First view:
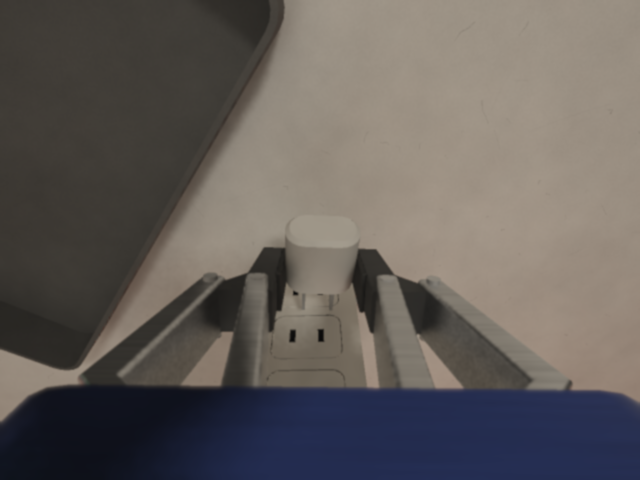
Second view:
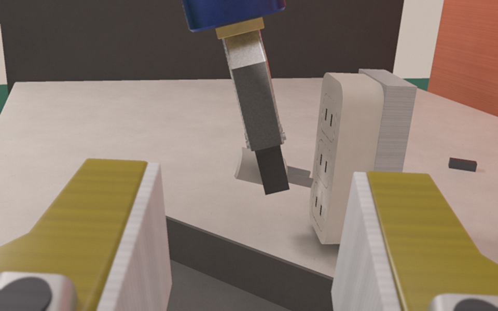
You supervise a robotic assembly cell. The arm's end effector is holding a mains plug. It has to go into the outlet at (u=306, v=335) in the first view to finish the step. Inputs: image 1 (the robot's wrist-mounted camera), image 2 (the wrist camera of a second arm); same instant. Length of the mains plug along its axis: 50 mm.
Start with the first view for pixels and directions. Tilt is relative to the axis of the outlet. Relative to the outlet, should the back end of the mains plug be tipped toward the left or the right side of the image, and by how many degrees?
Toward the left side, 3.5 degrees
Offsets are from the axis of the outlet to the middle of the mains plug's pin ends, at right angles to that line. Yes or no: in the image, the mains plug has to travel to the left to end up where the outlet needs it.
Yes
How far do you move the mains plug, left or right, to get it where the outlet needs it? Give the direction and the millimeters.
5 mm left
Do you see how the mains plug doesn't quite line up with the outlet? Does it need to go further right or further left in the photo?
It needs to go further left.
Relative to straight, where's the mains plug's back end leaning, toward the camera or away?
It's leaning toward the camera.
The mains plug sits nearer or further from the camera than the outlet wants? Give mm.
Further, 13 mm.
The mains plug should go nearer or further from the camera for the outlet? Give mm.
Nearer, 13 mm.
